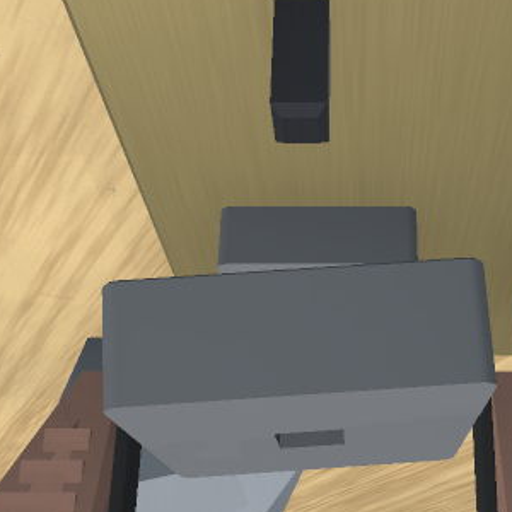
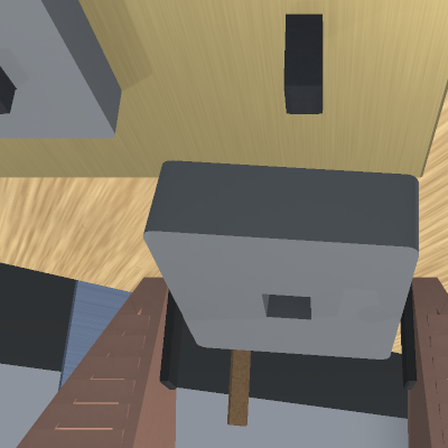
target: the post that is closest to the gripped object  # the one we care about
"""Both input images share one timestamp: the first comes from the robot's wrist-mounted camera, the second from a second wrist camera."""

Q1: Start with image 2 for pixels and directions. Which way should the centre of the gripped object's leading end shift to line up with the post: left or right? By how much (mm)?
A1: Right, 1.1 mm
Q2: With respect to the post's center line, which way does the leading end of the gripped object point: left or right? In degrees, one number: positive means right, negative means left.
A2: 5
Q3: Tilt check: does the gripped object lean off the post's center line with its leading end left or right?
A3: Right
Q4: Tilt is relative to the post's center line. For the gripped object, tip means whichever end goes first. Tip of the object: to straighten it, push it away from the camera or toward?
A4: Toward
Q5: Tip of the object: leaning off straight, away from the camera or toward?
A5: Away
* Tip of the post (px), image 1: [300, 130]
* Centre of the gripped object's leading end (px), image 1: [304, 334]
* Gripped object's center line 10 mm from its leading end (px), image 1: [309, 423]
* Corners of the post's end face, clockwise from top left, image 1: [280, 117], [317, 117], [319, 143], [283, 143]
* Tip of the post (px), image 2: [303, 105]
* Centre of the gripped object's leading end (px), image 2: [295, 243]
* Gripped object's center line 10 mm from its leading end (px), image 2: [288, 297]
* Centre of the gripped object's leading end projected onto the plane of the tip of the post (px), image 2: [297, 105]
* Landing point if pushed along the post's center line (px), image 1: [309, 130]
